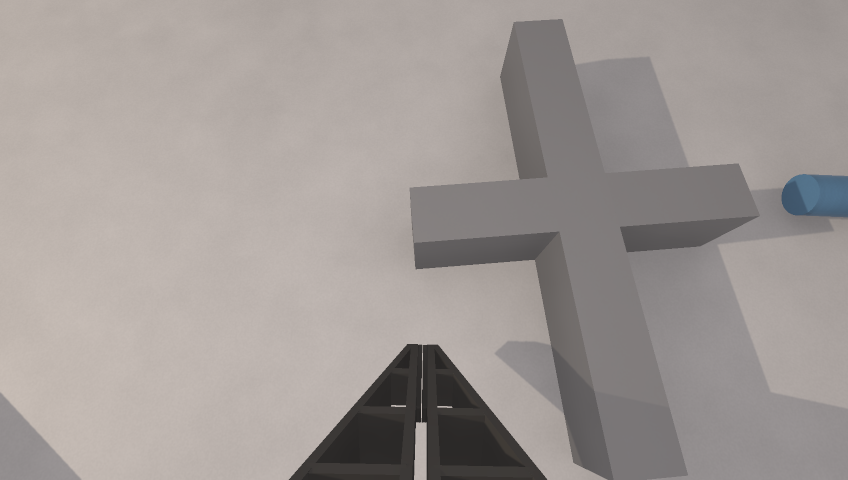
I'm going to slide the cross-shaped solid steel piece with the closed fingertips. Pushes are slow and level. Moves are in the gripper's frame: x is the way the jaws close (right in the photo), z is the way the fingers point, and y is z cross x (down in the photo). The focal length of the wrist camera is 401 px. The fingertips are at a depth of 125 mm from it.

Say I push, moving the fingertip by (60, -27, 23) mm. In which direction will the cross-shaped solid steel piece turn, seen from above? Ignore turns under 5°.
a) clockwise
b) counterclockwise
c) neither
b
